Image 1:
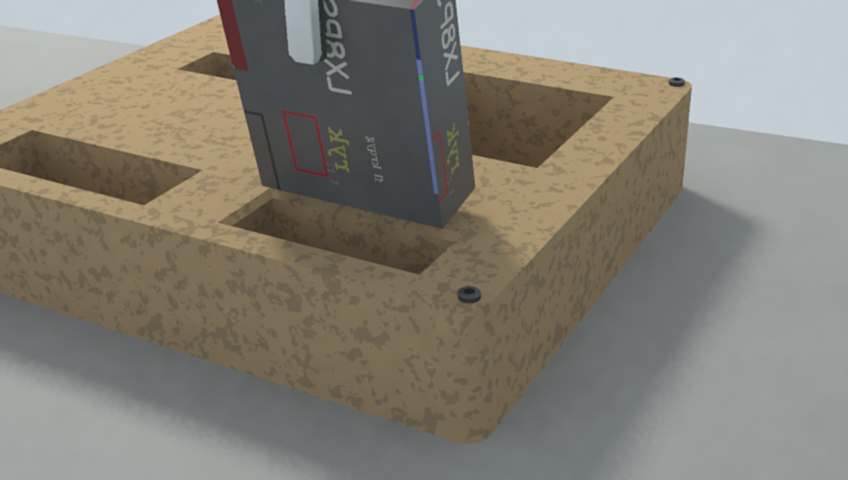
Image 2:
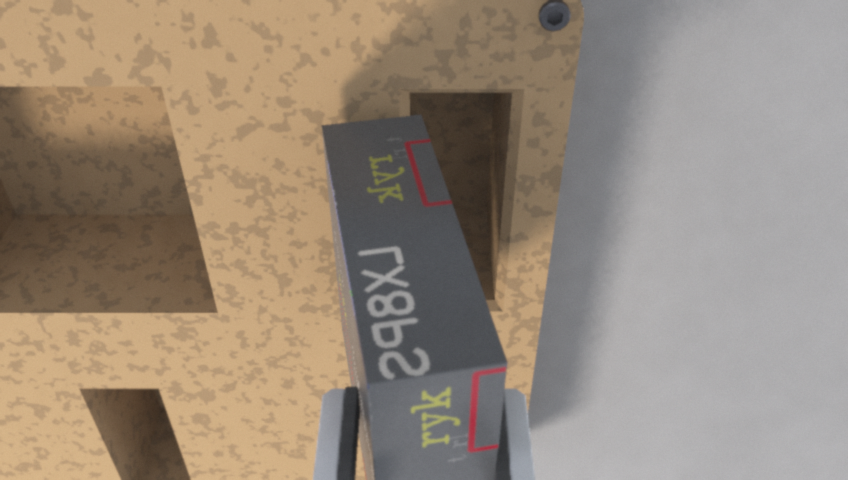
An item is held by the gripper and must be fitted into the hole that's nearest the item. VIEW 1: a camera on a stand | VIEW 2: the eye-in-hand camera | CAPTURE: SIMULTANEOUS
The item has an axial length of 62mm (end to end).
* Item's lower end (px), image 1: (366, 187)
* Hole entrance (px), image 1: (339, 228)
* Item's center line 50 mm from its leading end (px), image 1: (337, 23)
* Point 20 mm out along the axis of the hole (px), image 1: (335, 158)
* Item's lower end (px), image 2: (377, 232)
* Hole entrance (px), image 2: (457, 213)
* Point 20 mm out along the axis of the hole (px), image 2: (460, 278)
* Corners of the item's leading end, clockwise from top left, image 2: (321, 124), (421, 114), (421, 317), (341, 328)
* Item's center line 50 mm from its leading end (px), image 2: (421, 424)
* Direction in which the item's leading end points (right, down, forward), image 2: [-0.19, -0.65, 0.73]
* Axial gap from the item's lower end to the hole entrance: 4.1 mm
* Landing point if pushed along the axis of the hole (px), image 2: (378, 220)
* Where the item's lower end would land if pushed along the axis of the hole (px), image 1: (367, 200)
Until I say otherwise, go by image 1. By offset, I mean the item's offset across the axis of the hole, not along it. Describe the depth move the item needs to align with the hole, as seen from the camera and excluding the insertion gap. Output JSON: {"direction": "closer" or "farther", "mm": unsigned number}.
{"direction": "closer", "mm": 15.3}
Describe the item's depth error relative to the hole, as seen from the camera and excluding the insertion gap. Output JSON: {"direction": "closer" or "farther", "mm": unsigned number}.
{"direction": "farther", "mm": 15.3}
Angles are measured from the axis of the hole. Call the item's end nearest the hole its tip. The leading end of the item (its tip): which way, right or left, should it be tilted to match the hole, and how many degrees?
Left, 6°
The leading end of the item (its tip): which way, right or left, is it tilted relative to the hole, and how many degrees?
Right, 6°
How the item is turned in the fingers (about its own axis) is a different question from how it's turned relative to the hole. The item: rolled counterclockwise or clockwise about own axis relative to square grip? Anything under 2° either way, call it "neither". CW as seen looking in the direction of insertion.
neither
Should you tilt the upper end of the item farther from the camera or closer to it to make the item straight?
farther
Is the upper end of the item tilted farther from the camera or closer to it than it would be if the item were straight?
closer
